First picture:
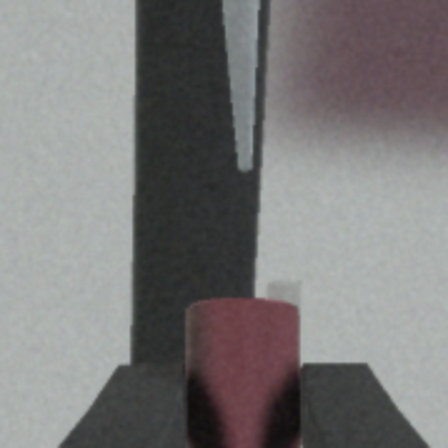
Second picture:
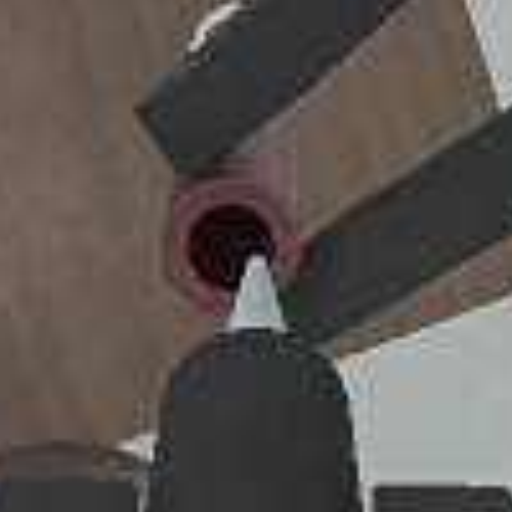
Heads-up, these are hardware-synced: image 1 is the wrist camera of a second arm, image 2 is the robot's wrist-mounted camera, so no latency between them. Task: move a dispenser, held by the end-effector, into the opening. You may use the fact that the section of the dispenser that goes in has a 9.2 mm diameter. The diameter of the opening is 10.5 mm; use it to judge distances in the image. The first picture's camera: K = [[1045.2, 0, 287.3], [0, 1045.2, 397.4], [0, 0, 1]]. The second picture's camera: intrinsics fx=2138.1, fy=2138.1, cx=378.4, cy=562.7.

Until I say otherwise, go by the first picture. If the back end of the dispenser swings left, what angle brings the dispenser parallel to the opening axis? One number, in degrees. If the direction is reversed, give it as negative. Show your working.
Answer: Leading end at (245, 168)
20 mm back along its center line: (241, 36)
If it were straight, that would be at (244, 35)
The difference has a component of 2.8 px left
At about 6.86 px/mm, that's 2.8 / 6.86 = 0.4 mm
Its back end leans asin(0.4 / 20) = 1° that way, so its leading end points right
So: -1
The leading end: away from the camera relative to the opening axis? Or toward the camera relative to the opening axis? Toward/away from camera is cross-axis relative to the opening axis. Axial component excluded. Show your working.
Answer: The first picture: leading end at (245, 168), opening at (243, 308)
The second picture: leading end at (257, 264), opening at (230, 248)
Let g be the gap along the axis, d the offset away from the first picture's camera, and s the offset to the right in the first picture
s ≈ 0.4 mm
In the first picture it looks 19.9 mm out along the axis: 0.98 g - 0.19 d = 19.9
In the second picture it looks 3.0 mm across the axis (right is positive): -0.8 d - 0.6 s = 3.0
Solving: g = 19.5 mm, d = -4.0 mm
So: toward
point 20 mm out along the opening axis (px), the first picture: (242, 174)
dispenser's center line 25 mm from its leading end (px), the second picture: (256, 326)
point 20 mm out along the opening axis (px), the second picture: (228, 287)
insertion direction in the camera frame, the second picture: [-0.05, -0.35, 0.93]
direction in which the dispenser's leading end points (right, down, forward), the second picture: [-0.05, -0.38, 0.93]
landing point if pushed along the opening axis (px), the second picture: (257, 227)
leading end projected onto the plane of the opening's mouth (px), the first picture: (245, 302)
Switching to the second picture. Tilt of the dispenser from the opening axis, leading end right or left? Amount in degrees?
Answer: 0 deg
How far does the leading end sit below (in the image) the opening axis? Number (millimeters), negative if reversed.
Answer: -2.5
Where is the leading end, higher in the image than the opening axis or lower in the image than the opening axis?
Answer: higher
